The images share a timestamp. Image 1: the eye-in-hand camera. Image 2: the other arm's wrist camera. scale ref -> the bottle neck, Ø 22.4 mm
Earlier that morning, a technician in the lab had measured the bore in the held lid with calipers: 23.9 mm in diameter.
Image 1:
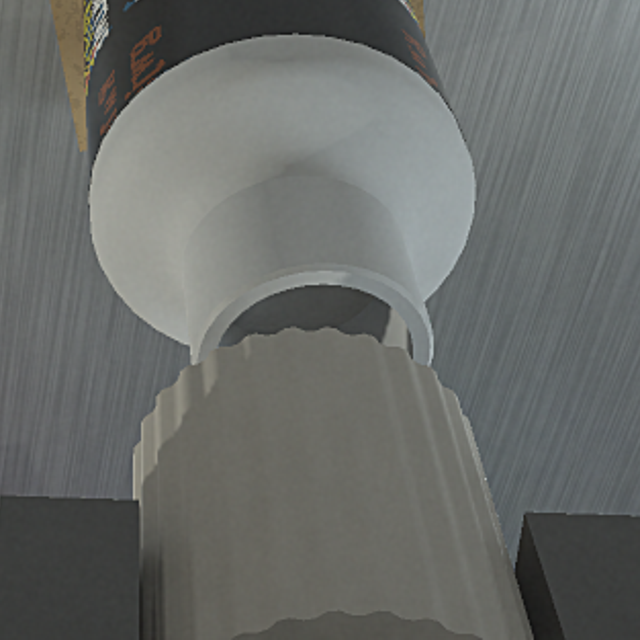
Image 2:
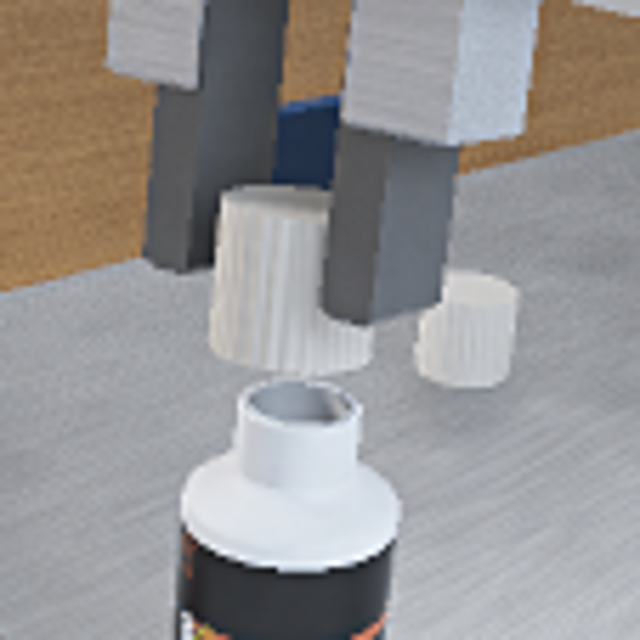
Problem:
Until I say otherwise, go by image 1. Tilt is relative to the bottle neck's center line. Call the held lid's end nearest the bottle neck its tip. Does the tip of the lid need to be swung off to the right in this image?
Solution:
No.

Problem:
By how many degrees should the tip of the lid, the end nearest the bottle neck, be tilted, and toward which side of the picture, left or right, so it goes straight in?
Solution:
2° to the left

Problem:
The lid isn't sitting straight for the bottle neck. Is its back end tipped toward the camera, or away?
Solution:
Toward

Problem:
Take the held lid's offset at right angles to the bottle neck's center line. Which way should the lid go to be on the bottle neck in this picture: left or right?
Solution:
right

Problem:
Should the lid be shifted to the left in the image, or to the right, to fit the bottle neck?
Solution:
It should be shifted to the right.

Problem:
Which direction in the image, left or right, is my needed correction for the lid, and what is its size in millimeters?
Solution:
Right, 2.7 mm

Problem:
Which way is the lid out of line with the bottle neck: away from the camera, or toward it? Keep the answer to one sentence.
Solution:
It is out of line away from the camera.
